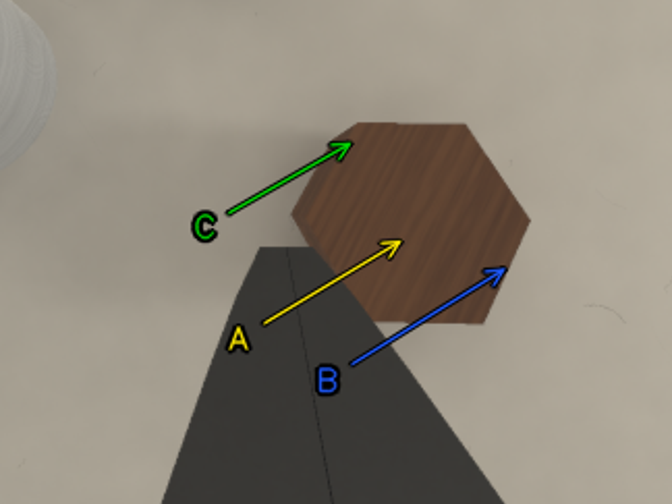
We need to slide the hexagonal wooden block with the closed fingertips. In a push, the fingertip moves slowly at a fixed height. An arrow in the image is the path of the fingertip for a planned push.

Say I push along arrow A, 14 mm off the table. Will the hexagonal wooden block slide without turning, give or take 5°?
No
